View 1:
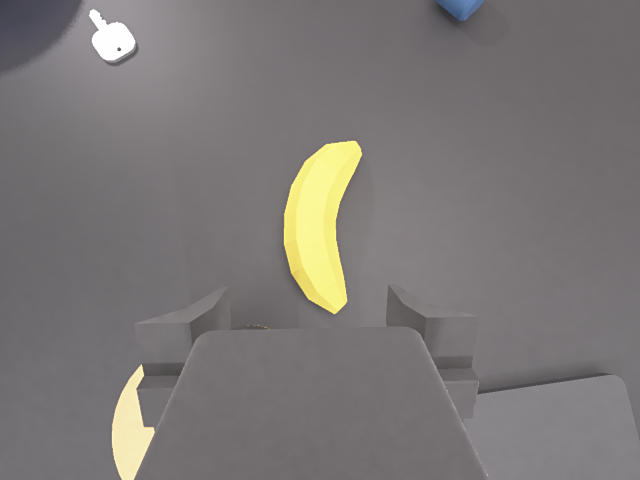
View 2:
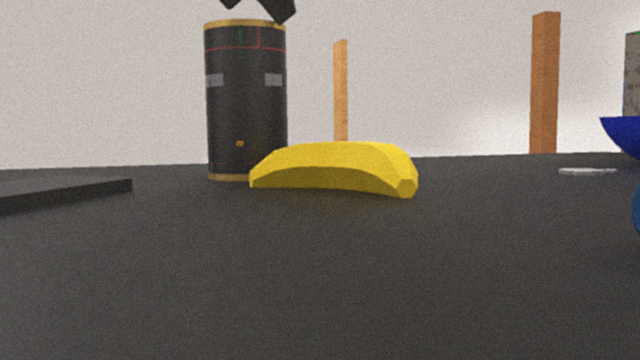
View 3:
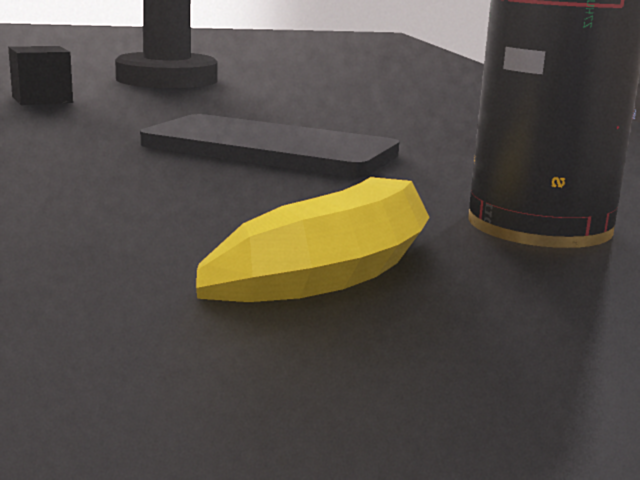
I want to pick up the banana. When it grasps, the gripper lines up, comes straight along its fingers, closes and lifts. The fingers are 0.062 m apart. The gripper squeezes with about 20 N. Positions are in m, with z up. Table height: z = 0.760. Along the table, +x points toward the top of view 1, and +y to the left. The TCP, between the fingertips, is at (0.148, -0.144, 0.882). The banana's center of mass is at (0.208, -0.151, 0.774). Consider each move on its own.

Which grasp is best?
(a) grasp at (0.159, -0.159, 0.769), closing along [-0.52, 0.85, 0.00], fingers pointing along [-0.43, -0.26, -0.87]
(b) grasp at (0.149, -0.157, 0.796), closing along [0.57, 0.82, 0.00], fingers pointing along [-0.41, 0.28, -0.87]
(a)
